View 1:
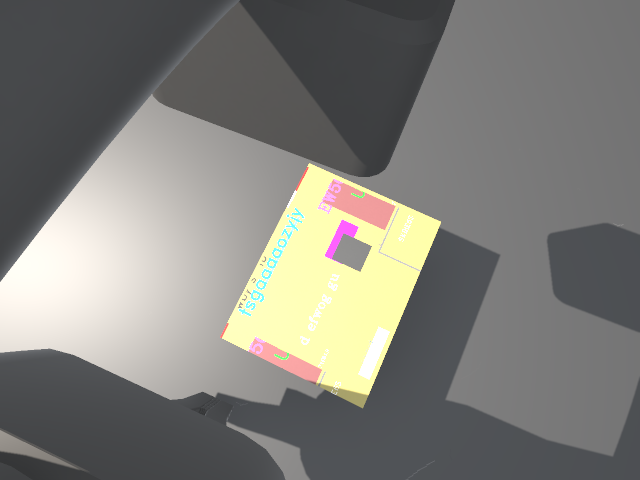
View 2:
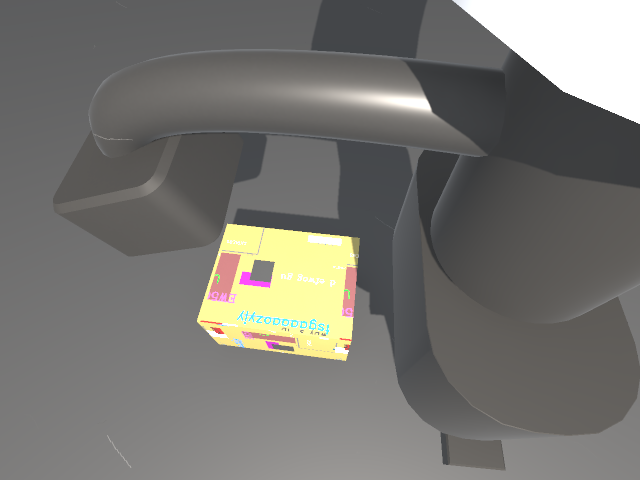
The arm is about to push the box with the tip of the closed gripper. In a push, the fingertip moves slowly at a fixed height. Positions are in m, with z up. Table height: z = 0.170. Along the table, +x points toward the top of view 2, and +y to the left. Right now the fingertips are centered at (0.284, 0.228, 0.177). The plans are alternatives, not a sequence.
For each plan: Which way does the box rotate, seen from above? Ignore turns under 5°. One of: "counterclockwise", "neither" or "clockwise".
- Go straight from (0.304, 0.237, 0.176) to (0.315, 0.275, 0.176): neither
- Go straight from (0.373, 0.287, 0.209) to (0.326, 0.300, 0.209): counterclockwise
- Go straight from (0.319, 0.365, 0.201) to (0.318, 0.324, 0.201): neither
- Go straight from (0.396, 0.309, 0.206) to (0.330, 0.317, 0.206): counterclockwise
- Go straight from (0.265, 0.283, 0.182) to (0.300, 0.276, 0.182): counterclockwise
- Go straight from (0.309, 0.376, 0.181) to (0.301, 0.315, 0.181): counterclockwise
